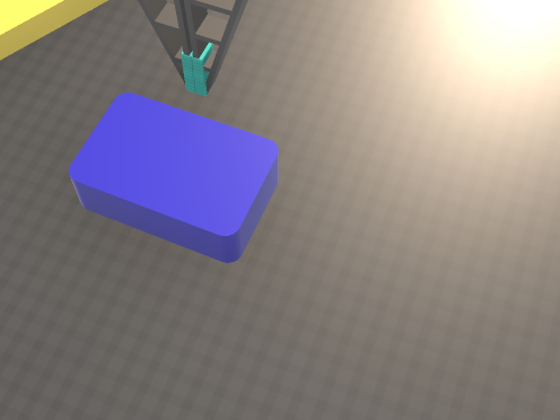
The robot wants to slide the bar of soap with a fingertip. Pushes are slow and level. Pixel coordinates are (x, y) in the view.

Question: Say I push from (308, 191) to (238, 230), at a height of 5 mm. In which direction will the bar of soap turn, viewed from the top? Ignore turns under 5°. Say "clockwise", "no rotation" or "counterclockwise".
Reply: clockwise
